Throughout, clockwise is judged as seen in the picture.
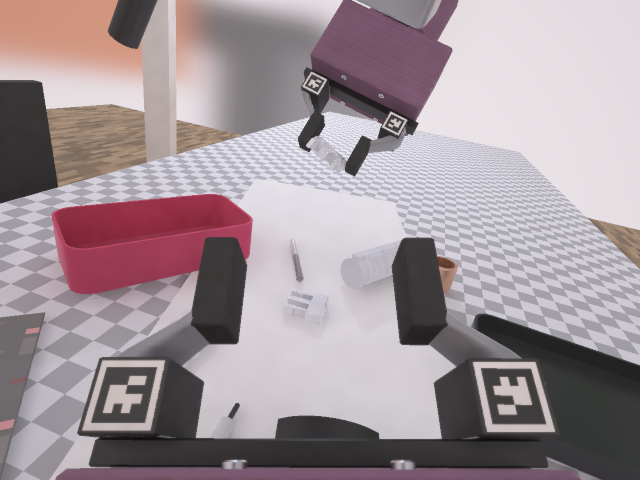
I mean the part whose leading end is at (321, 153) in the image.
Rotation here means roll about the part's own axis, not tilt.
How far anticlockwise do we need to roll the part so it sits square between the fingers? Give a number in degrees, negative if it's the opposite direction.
15
